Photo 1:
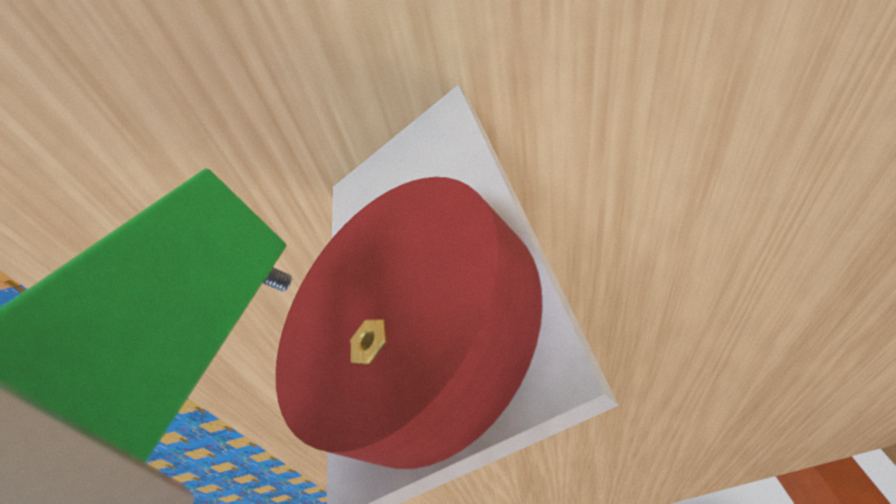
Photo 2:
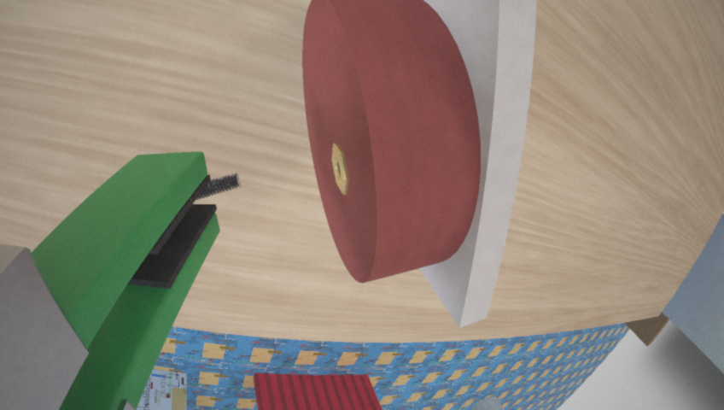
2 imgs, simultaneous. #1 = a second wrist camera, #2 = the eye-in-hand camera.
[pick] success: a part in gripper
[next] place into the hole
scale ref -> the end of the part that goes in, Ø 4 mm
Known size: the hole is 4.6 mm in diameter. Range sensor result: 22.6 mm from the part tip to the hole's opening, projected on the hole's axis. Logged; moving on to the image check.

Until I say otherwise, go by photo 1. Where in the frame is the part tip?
(287, 283)

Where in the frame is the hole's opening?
(366, 340)

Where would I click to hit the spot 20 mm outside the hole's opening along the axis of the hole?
(295, 304)

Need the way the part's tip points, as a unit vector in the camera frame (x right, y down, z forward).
[0.63, 0.43, 0.65]

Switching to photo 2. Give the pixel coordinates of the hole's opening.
(337, 168)

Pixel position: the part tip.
(239, 179)

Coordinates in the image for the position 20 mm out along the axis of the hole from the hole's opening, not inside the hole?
(250, 185)

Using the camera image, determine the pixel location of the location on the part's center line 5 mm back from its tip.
(218, 185)

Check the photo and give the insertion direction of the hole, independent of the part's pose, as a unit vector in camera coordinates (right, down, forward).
[0.95, -0.19, 0.24]

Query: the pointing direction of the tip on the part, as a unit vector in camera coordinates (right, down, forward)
[0.93, -0.26, 0.24]

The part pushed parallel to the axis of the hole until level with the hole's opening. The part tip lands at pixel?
(333, 162)

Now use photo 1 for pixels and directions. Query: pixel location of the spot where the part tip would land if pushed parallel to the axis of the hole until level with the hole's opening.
(365, 326)

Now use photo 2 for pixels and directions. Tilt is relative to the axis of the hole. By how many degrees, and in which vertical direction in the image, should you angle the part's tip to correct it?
4.2° down

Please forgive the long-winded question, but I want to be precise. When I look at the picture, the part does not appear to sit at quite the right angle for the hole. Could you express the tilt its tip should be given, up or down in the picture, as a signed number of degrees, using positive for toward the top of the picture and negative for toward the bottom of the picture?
-4.2°

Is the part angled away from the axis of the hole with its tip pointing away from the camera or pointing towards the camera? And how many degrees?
Away, 0.7 degrees

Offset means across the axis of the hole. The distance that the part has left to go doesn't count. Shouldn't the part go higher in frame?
No

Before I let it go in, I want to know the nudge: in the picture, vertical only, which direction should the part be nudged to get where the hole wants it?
Down

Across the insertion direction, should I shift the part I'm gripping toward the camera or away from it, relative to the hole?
I should shift it toward the camera.

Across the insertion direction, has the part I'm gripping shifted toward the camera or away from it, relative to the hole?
It has shifted away from the camera.

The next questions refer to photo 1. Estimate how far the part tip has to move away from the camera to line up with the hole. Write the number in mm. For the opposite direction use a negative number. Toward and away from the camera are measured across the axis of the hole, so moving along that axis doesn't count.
-2.9

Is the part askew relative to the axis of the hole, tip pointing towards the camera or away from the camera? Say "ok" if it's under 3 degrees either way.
ok
